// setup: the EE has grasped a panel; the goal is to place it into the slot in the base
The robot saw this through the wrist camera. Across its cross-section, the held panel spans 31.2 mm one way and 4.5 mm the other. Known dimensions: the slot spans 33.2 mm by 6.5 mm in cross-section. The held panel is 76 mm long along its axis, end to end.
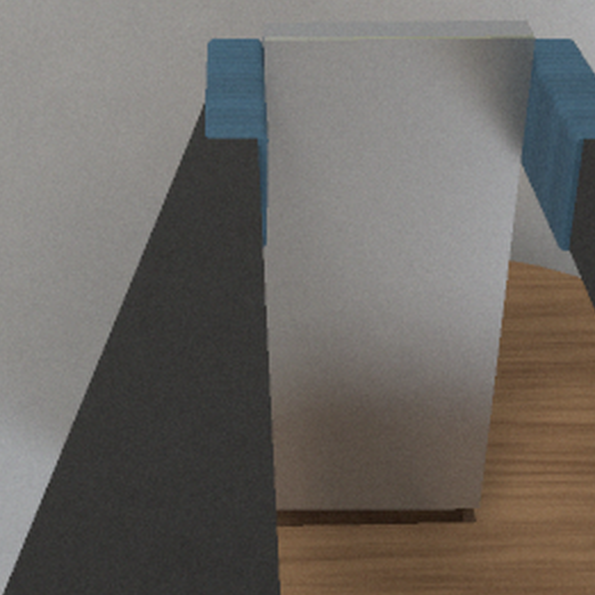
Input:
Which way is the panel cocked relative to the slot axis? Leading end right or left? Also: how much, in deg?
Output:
Right, 2°
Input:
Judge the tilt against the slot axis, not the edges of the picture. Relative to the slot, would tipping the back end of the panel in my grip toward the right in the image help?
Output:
Yes
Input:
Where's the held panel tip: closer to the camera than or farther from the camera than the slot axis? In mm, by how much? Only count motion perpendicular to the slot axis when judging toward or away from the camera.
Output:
Closer, 3.2 mm
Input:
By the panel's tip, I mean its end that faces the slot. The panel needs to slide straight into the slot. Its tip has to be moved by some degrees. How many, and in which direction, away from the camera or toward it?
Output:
3 degrees, away from the camera.
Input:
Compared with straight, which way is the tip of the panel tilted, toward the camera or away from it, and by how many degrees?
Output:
Toward the camera, 3°
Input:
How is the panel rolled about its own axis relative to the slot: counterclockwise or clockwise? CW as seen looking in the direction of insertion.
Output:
Clockwise
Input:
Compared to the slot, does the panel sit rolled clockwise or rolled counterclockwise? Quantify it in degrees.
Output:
Clockwise, 2°
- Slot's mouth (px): [362, 507]
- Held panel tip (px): [369, 498]
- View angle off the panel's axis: 44°
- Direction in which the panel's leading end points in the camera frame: [0.01, 0.88, 0.48]
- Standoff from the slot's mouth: 5.7 mm
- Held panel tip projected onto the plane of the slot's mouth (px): [366, 524]
